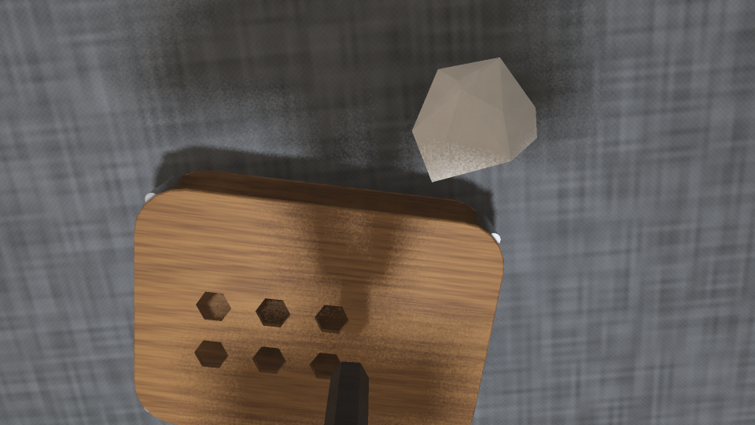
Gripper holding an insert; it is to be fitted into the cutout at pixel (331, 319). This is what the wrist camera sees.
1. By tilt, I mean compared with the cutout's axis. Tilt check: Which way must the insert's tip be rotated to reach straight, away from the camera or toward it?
The tip must be rotated 3° toward the camera.

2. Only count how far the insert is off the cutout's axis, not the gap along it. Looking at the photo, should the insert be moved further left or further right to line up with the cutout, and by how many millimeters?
Further left, 8.1 mm

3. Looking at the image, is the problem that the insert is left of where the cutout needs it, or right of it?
It's right of it.

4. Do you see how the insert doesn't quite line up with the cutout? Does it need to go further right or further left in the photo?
It needs to go further left.

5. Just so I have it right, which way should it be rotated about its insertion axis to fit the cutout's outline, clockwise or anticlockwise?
Clockwise

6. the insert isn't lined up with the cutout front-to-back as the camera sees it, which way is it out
back, away from the camera

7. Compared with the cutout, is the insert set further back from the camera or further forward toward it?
Further back
